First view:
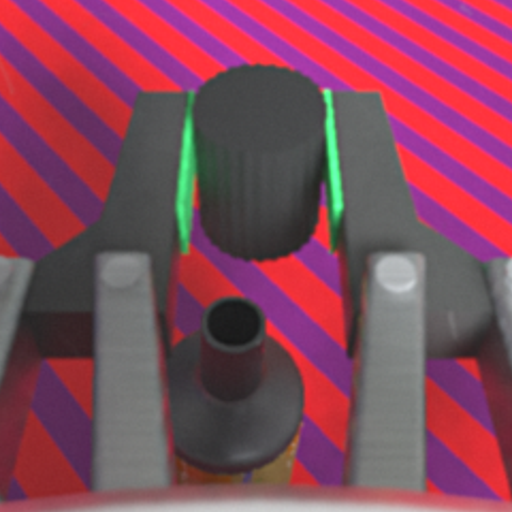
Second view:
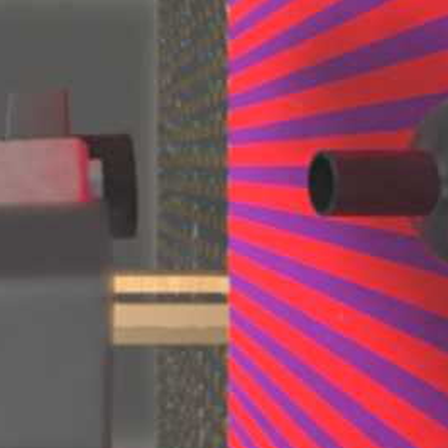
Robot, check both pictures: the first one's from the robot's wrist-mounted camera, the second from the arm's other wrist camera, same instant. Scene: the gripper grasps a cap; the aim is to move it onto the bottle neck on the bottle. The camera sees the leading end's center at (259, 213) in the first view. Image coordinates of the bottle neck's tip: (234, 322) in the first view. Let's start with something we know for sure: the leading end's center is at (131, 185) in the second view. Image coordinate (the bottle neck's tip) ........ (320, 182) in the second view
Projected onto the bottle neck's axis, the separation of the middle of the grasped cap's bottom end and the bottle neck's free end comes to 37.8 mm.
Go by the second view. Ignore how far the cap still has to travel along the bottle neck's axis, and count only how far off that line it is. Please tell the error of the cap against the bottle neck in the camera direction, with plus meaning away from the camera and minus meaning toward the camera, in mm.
-4.6 mm
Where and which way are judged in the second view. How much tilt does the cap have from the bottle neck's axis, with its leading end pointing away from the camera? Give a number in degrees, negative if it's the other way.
-2
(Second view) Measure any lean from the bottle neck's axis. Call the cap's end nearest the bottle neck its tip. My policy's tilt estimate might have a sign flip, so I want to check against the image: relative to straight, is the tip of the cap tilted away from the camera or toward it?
The tip is tilted toward the camera.
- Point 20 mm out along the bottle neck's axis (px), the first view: (238, 261)
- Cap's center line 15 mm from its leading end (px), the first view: (259, 149)
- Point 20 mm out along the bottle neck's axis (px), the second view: (219, 182)
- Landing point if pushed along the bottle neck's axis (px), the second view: (331, 186)
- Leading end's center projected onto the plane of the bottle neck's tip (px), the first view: (247, 339)
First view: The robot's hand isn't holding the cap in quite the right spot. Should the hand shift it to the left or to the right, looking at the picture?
It should shift it to the left.
